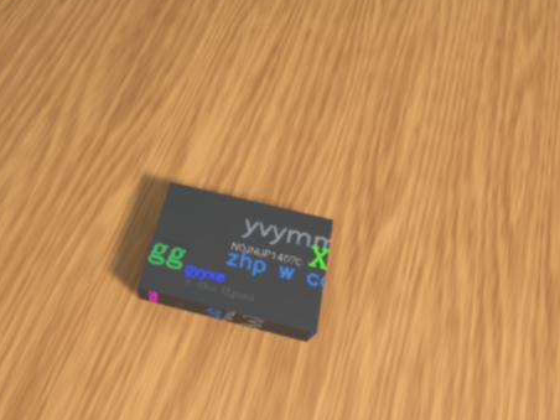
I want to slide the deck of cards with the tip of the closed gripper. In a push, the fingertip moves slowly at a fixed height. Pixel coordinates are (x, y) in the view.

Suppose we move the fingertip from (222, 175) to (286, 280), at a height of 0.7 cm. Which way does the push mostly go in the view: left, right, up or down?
down

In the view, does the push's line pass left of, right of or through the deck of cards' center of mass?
Right of it

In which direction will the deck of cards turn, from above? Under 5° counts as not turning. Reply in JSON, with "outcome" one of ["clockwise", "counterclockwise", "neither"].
{"outcome": "clockwise"}
